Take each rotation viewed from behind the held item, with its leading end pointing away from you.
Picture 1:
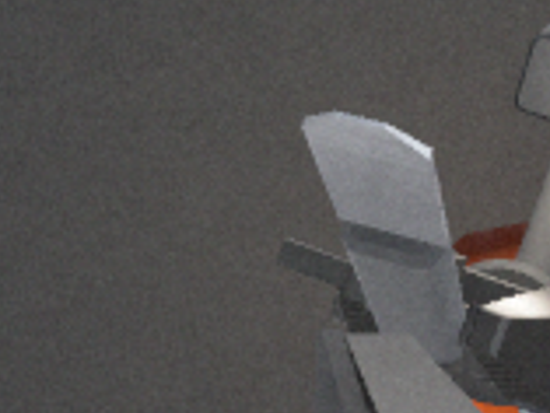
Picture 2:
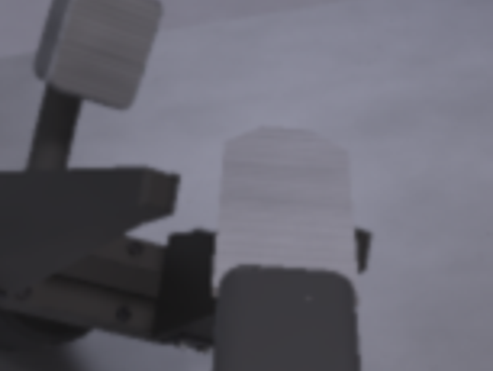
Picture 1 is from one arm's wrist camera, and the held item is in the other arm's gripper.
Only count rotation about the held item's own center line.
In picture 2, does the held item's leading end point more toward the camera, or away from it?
away
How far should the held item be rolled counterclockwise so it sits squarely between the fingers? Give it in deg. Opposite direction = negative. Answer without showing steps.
5
